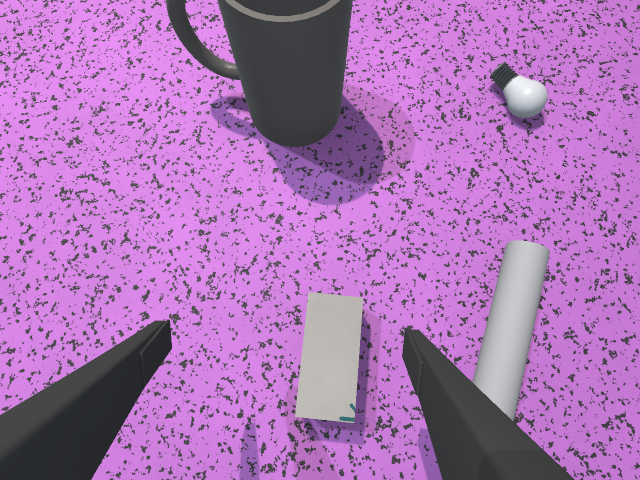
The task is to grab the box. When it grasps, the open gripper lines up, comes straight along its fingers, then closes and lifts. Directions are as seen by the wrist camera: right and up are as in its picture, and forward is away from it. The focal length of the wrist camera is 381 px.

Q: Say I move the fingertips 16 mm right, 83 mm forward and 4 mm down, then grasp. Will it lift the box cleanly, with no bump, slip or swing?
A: Yes.
